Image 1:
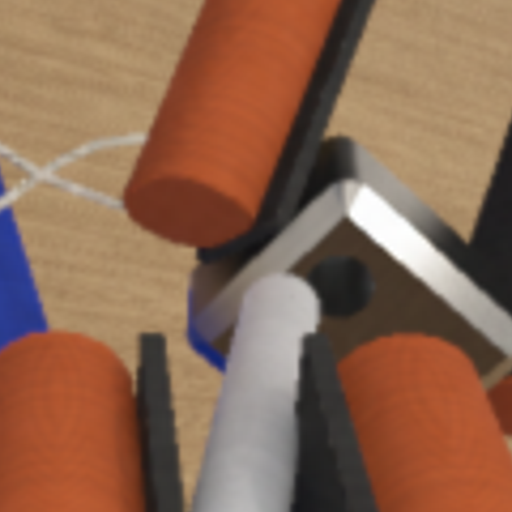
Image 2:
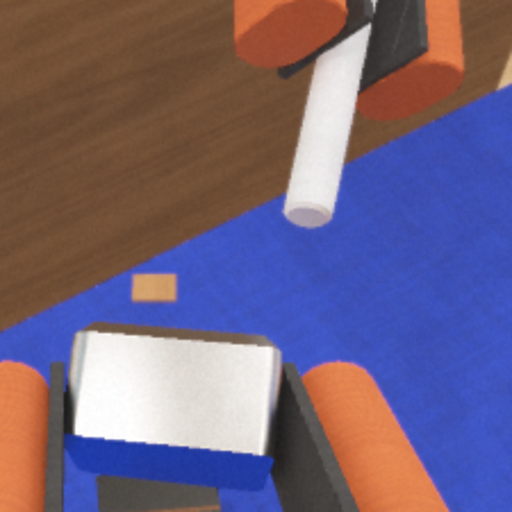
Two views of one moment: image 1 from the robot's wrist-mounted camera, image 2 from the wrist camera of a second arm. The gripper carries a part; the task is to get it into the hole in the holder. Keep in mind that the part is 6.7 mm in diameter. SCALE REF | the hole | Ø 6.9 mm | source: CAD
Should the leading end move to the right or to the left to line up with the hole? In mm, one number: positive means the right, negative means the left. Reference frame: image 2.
-9.4
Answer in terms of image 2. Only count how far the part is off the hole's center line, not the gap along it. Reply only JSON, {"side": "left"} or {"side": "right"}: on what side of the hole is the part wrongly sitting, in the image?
{"side": "right"}
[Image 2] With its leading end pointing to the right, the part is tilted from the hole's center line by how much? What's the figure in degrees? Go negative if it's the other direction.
-6
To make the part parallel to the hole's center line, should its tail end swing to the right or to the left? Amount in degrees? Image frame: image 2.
Left, 6°
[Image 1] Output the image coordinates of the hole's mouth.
[339, 287]
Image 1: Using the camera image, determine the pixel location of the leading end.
[280, 307]
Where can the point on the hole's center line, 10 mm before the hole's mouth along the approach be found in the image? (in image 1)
[345, 329]
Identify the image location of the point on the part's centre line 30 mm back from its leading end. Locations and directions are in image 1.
[251, 451]
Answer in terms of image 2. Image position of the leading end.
[306, 217]
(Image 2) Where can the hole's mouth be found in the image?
[225, 347]
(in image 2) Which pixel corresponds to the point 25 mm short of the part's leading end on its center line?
[338, 67]
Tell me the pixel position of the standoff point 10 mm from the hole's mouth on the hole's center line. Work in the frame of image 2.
[232, 280]
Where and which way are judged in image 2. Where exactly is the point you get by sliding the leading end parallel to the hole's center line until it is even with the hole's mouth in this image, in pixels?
[295, 352]
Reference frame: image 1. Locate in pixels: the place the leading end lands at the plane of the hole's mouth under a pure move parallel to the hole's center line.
[275, 223]
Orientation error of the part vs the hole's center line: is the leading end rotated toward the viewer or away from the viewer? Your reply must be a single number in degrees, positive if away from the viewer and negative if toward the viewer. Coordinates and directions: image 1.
4
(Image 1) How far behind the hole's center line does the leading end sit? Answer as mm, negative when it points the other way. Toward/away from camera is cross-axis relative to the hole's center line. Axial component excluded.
-7.5
